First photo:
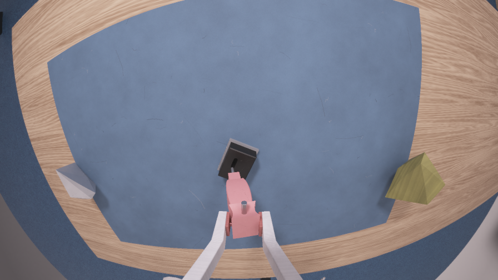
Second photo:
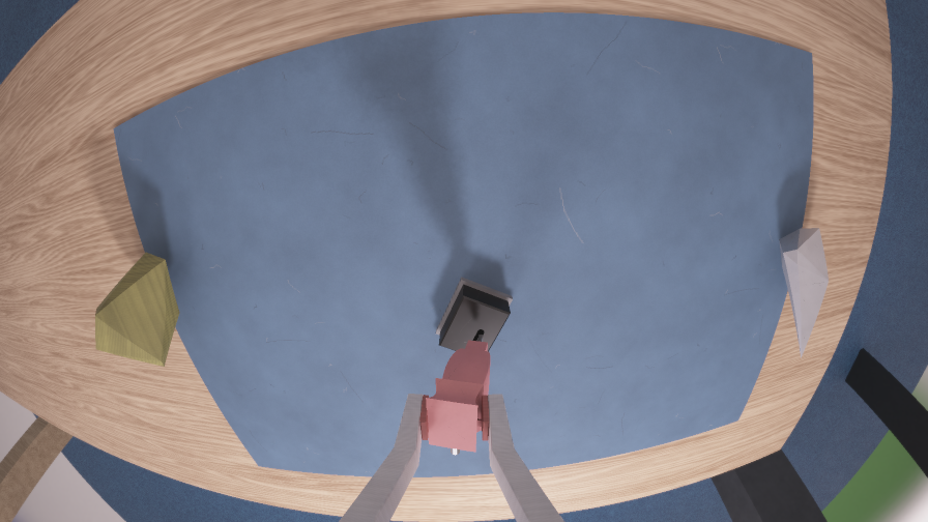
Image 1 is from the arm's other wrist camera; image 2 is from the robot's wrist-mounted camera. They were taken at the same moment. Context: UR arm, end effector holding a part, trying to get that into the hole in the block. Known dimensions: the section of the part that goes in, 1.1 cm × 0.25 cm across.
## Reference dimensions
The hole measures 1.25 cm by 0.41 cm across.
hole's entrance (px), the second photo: (477, 337)
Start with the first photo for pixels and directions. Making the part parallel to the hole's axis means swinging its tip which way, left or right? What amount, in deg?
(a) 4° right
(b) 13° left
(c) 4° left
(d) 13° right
d
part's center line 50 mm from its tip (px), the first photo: (241, 209)
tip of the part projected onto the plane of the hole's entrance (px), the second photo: (480, 332)
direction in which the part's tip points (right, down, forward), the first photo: [-0.21, -0.48, 0.85]
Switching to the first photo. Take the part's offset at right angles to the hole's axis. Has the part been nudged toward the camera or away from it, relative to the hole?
Away from it
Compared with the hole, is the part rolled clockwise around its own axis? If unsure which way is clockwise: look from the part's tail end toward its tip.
no
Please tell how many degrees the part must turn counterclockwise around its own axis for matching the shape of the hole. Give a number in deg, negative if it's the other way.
-23
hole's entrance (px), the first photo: (234, 163)
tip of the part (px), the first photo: (232, 171)
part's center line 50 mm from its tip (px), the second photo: (461, 398)
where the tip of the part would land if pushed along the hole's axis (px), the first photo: (233, 166)
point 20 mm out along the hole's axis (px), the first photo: (232, 173)
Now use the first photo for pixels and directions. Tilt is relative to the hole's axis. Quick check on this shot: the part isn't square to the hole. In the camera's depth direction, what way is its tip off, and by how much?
Toward the camera, 4°
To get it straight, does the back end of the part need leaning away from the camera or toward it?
Toward the camera
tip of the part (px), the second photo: (480, 342)
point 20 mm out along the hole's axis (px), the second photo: (478, 359)
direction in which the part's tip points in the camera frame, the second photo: [0.21, -0.30, 0.93]
